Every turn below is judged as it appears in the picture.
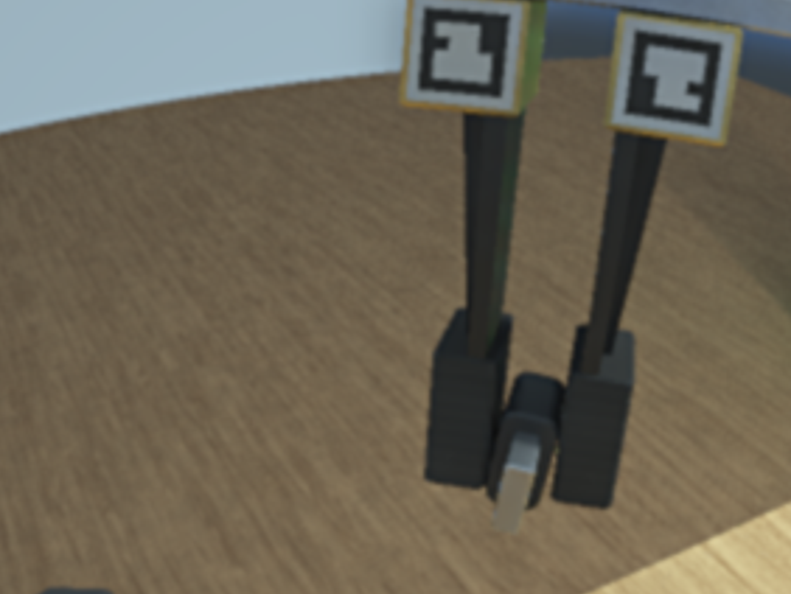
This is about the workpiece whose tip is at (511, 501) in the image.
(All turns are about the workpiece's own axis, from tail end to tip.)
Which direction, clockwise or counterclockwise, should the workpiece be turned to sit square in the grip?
counterclockwise

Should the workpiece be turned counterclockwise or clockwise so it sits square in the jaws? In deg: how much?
counterclockwise, 6 degrees
